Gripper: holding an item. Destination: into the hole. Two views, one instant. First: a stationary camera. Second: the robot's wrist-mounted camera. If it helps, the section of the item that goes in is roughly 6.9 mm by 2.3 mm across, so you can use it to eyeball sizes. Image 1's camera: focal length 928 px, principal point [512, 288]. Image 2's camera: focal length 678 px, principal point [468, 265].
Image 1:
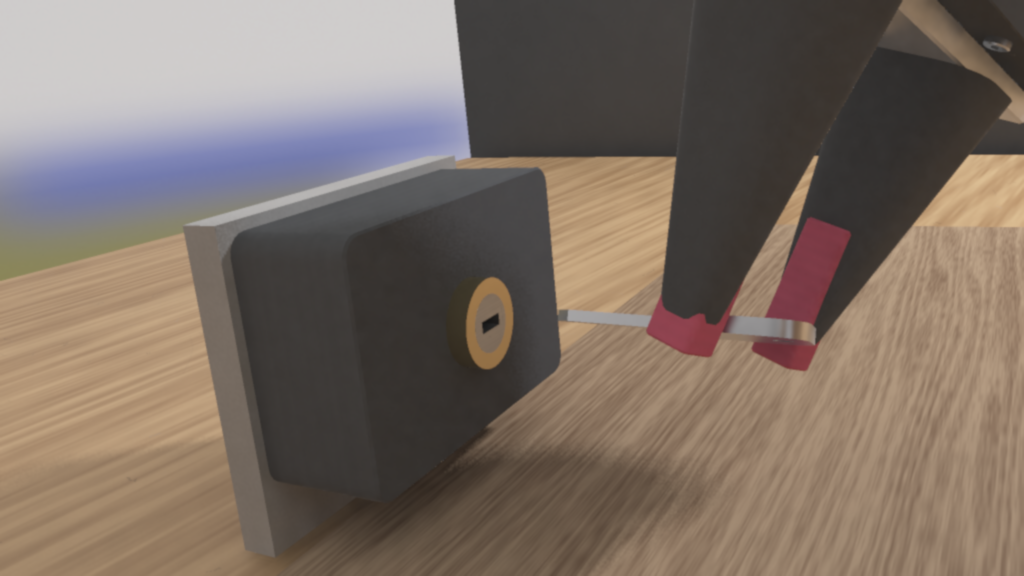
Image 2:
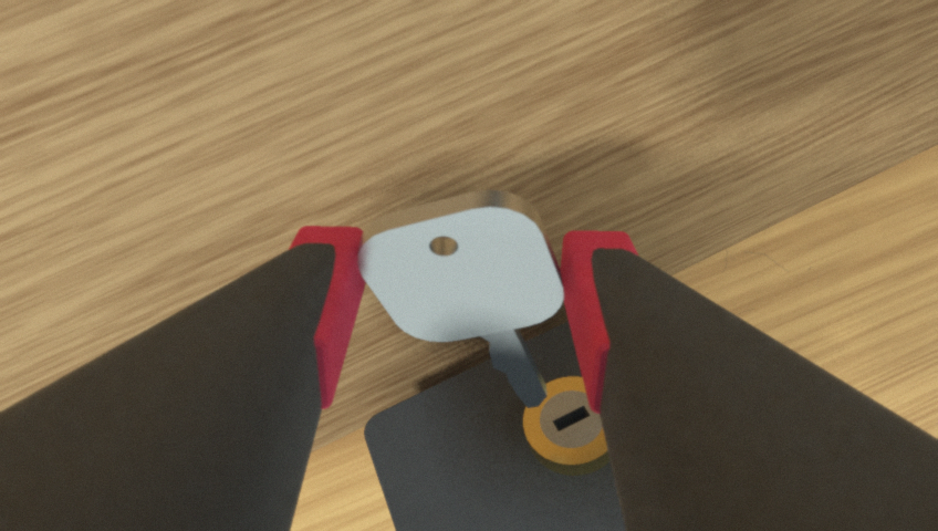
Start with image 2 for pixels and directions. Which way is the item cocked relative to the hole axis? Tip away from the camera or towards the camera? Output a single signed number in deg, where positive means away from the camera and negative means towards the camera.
-1.0
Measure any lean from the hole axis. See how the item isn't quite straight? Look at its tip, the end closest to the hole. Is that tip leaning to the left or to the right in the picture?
Right
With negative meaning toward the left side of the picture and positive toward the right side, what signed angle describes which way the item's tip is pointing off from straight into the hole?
+6.6°
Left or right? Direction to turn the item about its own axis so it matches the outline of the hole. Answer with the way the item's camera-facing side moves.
right
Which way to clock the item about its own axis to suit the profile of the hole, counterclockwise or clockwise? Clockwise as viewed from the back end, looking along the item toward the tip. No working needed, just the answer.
counterclockwise
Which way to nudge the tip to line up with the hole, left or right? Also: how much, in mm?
right, 6.4 mm
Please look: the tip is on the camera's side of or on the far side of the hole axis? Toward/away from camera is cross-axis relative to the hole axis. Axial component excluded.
camera's side
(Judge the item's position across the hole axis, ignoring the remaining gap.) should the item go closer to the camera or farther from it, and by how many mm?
farther from the camera, 2.1 mm
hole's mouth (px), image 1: [490, 323]
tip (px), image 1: [559, 315]
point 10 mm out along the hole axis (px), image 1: [531, 326]
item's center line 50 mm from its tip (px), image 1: [802, 334]
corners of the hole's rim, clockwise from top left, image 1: [481, 322], [498, 312], [499, 324], [482, 334]
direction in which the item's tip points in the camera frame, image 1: [-0.92, -0.06, 0.38]
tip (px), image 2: [532, 401]
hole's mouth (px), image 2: [571, 418]
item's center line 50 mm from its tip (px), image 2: [435, 220]
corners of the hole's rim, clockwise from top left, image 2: [552, 421], [583, 405], [590, 415], [558, 431]
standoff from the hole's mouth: 13.4 mm
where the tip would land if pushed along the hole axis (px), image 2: [542, 435]
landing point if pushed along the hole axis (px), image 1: [505, 311]
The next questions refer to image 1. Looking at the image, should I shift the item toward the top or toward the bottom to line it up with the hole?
Shift it toward the bottom of the image.
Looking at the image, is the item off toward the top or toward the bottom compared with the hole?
It's off toward the top of the image.
